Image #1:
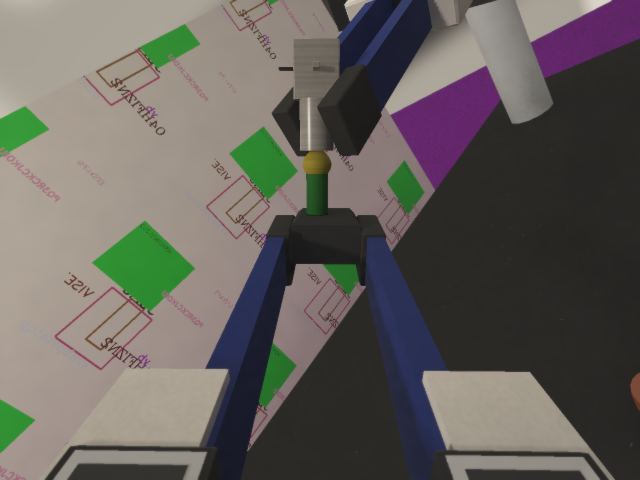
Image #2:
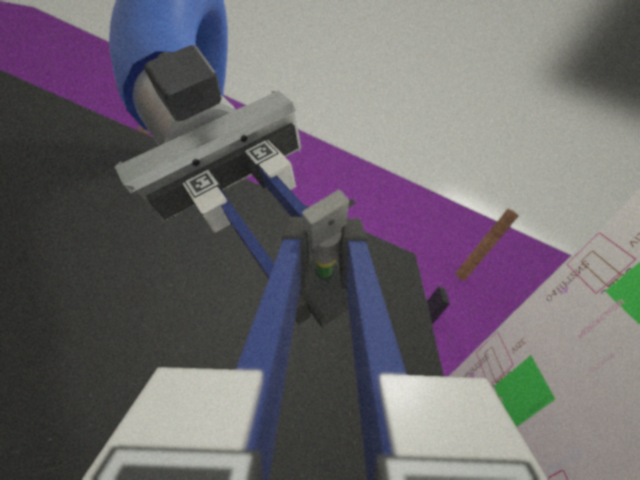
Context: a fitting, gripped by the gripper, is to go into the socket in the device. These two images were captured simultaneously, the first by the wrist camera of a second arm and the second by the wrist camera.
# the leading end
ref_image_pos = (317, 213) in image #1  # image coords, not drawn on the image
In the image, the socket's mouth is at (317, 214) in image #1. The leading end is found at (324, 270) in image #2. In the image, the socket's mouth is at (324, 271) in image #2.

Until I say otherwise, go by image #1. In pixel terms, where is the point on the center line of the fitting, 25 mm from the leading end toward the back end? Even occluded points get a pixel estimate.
(316, 142)

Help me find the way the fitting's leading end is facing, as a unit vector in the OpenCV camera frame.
[0.00, 0.97, 0.25]

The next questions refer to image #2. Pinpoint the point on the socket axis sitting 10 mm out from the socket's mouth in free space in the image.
(324, 263)

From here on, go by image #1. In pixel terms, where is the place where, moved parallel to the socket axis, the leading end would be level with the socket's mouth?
(317, 214)

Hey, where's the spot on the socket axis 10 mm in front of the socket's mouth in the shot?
(317, 186)

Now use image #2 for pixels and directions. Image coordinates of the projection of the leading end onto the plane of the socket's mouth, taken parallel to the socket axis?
(324, 270)

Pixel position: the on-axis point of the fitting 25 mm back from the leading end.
(325, 248)

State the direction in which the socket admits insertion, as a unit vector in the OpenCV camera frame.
[0.00, 0.45, 0.89]

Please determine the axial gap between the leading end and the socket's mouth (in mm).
0.2
